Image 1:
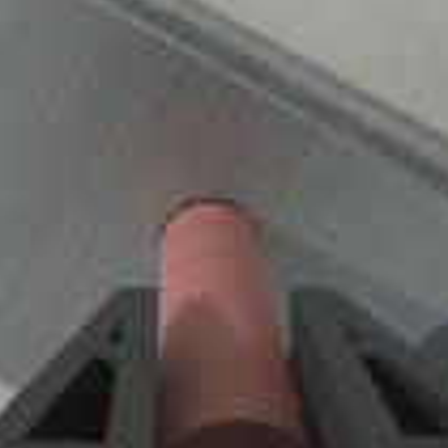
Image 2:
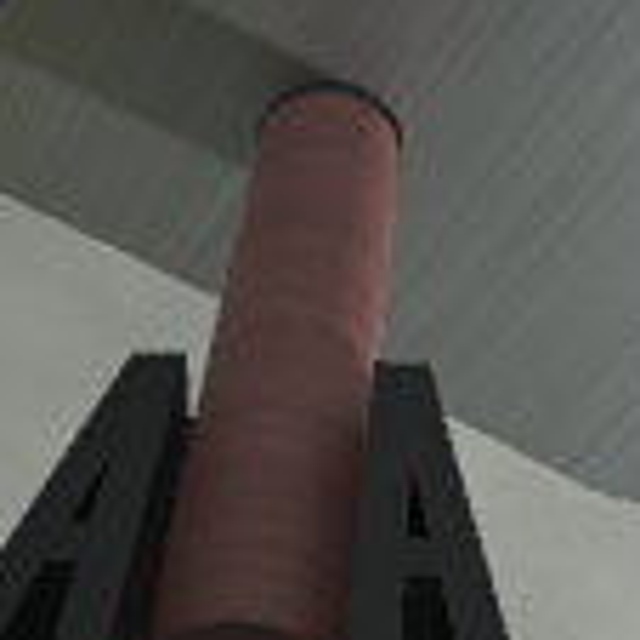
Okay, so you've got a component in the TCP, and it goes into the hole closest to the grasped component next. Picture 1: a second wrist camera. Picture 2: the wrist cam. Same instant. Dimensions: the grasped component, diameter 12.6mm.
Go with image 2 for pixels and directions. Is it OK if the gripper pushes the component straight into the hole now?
Yes. It's lined up and straight, so slide it straight in.
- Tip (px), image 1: (209, 249)
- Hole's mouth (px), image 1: (209, 246)
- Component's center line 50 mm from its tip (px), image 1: (229, 422)
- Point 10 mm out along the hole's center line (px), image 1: (212, 271)
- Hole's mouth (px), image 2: (329, 145)
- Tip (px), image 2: (328, 153)
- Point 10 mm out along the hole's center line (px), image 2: (319, 203)
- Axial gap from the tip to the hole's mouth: 1.4 mm
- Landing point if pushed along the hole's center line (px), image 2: (329, 146)
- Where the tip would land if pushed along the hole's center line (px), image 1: (209, 245)
